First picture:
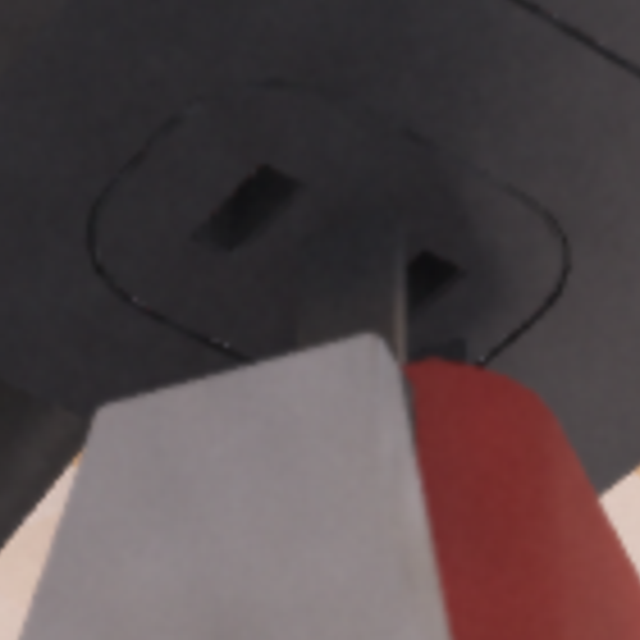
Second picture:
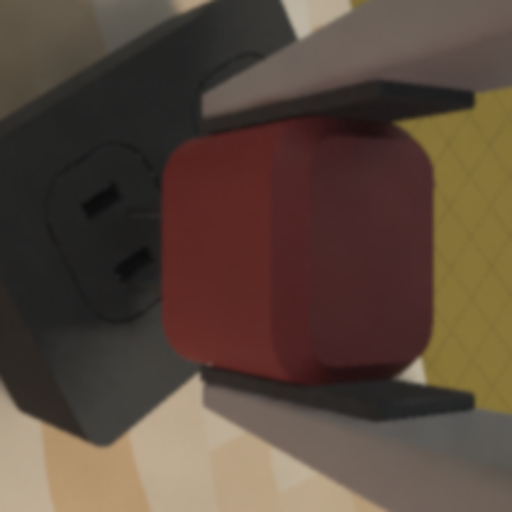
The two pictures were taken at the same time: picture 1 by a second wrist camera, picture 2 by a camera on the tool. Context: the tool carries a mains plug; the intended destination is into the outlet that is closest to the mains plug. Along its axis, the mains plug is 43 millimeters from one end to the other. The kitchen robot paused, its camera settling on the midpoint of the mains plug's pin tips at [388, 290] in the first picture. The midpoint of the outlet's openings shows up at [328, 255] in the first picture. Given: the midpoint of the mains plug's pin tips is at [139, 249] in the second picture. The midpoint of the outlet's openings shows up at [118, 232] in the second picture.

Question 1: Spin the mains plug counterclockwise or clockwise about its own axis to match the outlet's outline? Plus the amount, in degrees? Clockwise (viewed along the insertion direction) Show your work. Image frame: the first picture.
Across its tip, its midline runs from [343, 303] to [434, 278]
Matched to the outlet, that would run from [359, 317] to [418, 263]
So it's rolled about 31° clockwise
Final answer: counterclockwise, 31°

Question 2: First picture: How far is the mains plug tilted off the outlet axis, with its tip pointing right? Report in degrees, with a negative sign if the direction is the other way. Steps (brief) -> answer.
Tip at [388, 290]
10 mm back along its center line: [390, 409]
If it were straight, that would be at [390, 409]
The difference has a component of 0.0 px right
At about 16.35 px/mm, that's 0.0 / 16.35 = 0.0 mm
Its back end leans asin(0.0 / 10) = 0° that way
Final answer: 0

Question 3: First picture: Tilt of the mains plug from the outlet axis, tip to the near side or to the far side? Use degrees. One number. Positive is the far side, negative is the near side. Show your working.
Tip at [388, 290]
10 mm back along its center line: [390, 409]
If it were straight, that would be at [390, 409]
The difference has a component of 0.0 px to the near side
At about 10.56 px/mm, that's 0.0 / 10.56 = 0.0 mm
Its back end leans asin(0.0 / 10) = 0° that way
Final answer: 0
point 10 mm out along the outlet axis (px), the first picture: [327, 372]
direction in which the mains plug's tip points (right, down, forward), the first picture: [-0.02, -0.68, 0.73]
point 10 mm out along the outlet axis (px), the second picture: [157, 231]
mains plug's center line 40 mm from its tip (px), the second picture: [353, 251]
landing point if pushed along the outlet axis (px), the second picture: [133, 249]
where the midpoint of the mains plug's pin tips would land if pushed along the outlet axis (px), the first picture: [388, 272]
